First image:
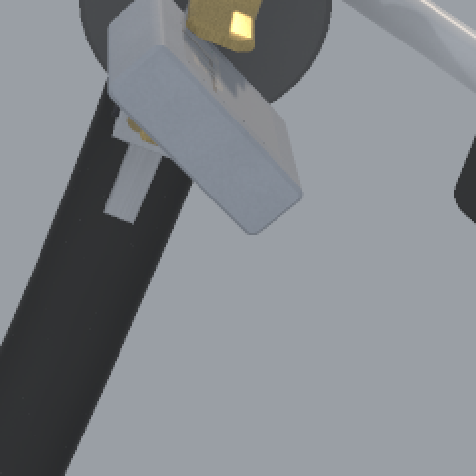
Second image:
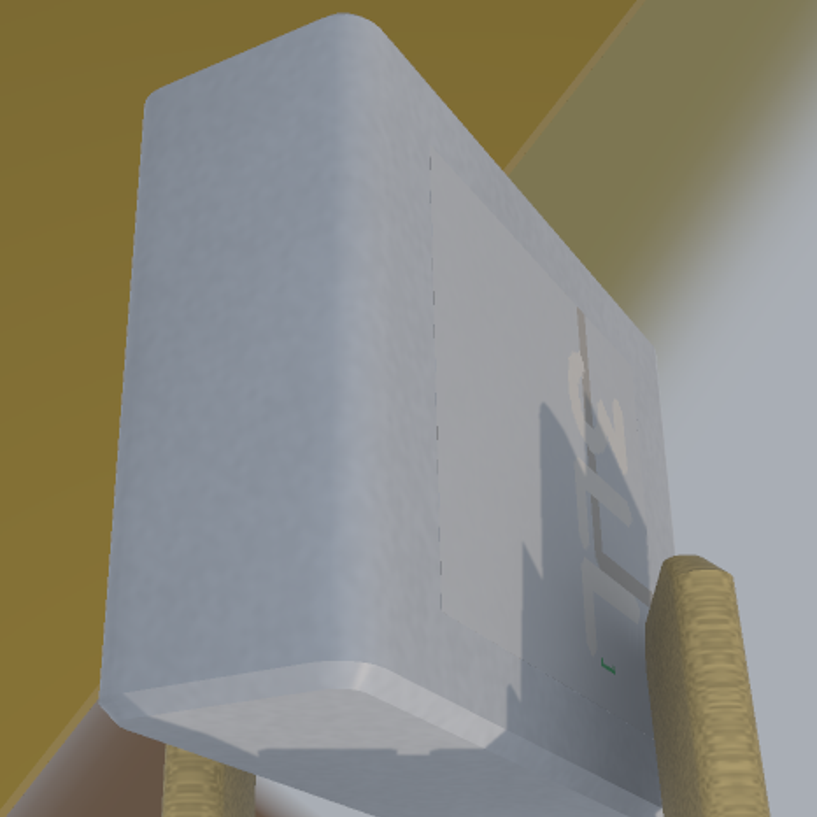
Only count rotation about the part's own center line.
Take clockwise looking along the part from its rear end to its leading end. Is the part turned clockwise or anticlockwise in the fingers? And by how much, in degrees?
Anticlockwise, 27°
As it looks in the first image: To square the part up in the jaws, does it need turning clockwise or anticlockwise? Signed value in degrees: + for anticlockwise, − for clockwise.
+27
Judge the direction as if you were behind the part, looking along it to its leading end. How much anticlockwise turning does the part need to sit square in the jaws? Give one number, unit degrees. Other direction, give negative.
-27
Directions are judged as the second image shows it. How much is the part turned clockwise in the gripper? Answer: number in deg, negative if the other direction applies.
-27
